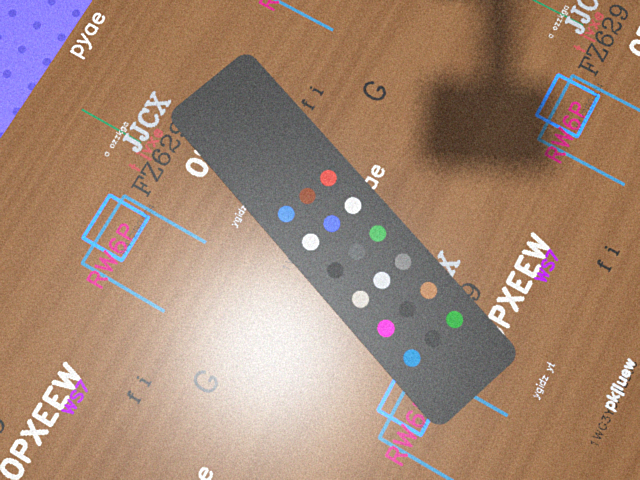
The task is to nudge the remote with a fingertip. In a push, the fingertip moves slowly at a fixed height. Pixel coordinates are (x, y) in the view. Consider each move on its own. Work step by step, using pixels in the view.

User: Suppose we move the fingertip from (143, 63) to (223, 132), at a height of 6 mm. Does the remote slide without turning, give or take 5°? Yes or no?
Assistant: Center of mass: (337, 233)
Looking along the push, its line passes 1 mm left of the center of mass.
That leaves almost no lever to turn it.
Answer: Yes

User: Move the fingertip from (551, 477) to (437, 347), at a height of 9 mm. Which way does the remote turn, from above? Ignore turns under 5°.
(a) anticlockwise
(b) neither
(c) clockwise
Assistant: Center of mass: (337, 233)
The line of the push goes through the center of mass.
That leaves almost no lever to turn it.
Answer: b
